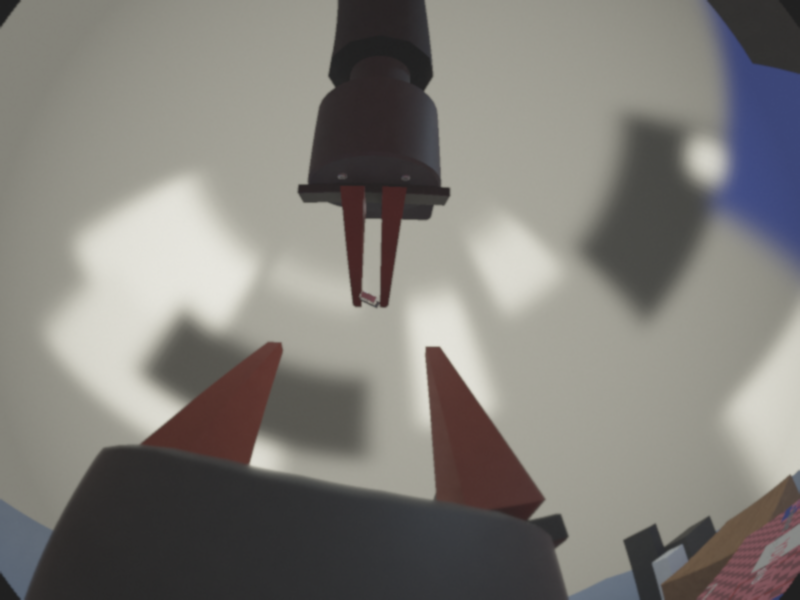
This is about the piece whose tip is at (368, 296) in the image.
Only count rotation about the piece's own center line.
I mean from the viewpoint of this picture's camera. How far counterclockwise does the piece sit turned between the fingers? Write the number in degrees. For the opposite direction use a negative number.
-24
